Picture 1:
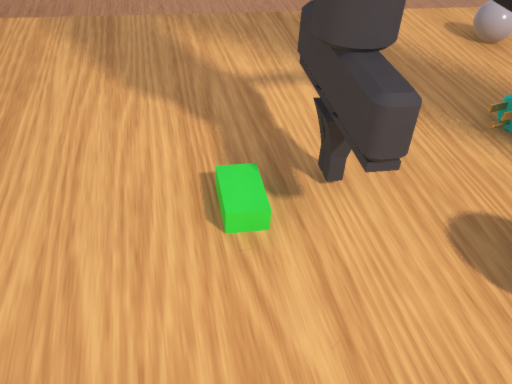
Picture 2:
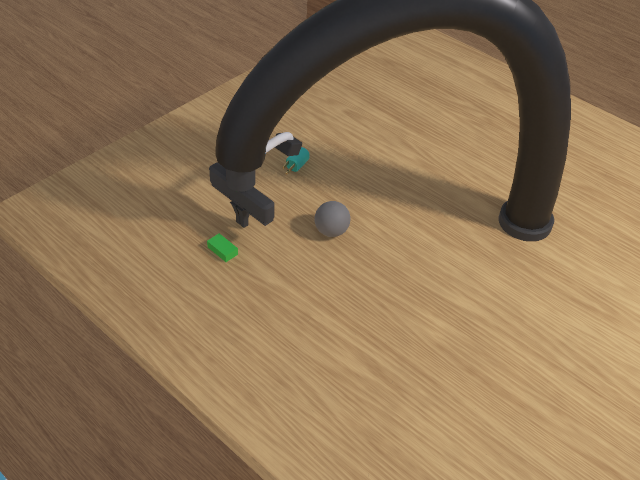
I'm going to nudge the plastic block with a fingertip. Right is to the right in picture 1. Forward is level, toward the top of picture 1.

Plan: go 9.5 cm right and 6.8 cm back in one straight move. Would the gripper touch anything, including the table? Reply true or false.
true
